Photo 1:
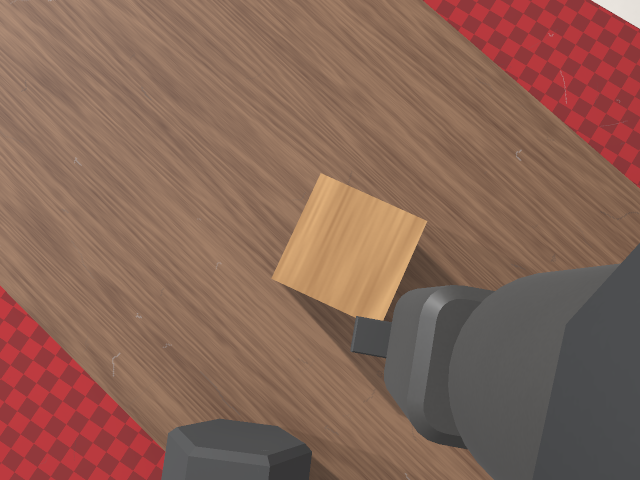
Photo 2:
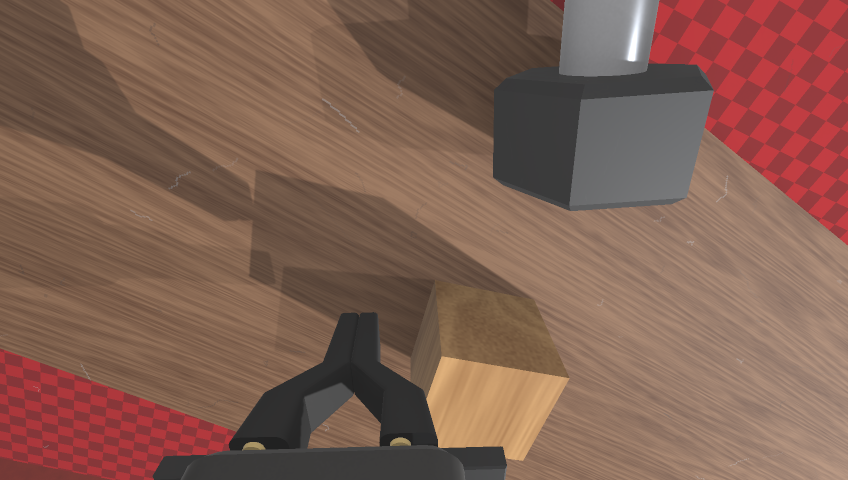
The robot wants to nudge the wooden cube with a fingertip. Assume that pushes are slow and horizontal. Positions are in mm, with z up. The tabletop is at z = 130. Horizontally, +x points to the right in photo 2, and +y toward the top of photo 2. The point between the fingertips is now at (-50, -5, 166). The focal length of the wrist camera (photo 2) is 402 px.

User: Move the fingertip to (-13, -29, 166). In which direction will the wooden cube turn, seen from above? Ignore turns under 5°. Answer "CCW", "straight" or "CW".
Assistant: straight

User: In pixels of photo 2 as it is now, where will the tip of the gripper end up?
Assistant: (457, 375)

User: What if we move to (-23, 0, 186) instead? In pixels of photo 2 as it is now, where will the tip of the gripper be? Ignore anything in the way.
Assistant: (438, 358)

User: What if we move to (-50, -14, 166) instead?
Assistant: (362, 348)
